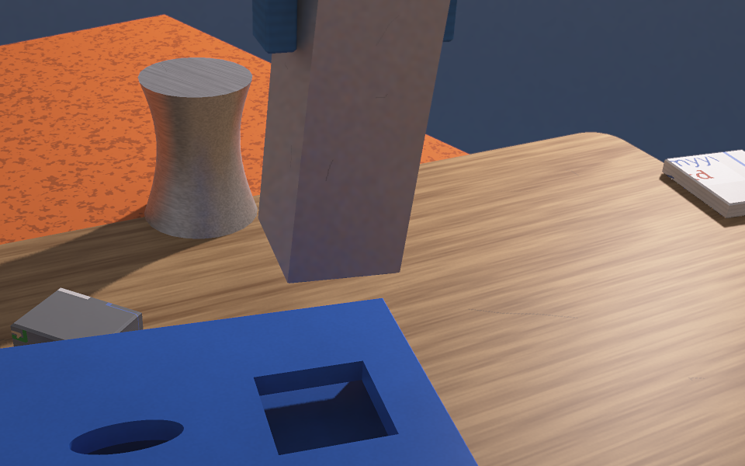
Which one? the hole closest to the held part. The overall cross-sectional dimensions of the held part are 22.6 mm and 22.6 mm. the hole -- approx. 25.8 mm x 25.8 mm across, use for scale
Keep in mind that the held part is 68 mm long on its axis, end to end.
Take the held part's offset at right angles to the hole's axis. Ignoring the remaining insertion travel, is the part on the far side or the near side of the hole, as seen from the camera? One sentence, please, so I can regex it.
It is on the far side.
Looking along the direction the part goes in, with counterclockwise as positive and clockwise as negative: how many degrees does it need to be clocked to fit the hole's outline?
-2°
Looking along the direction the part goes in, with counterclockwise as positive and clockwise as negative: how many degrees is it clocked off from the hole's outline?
2°
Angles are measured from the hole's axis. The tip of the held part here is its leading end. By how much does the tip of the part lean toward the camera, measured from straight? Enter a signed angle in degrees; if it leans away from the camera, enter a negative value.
-3°
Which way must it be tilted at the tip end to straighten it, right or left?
right
